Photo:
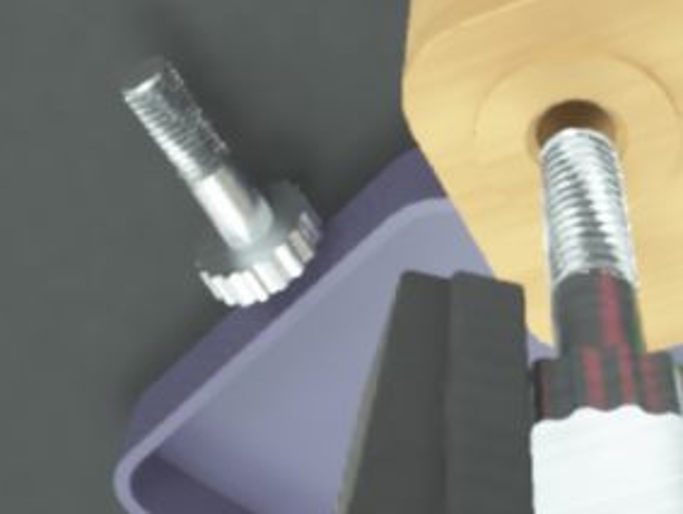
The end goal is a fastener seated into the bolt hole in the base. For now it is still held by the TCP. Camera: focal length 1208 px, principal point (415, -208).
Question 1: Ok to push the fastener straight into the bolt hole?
Yes. It's lined up and straight, so guide it straight in.
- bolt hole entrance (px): (576, 140)
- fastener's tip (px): (578, 157)
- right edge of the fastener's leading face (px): (616, 154)
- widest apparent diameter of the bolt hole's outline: 83 px
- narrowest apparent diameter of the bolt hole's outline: 66 px
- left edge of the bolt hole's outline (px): (535, 143)
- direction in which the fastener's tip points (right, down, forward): [0.05, -0.40, 0.91]
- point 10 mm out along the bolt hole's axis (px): (584, 210)
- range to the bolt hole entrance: 13.0 cm
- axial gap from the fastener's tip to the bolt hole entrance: 3 mm
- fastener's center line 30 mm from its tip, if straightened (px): (605, 417)
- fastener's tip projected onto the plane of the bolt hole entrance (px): (576, 140)
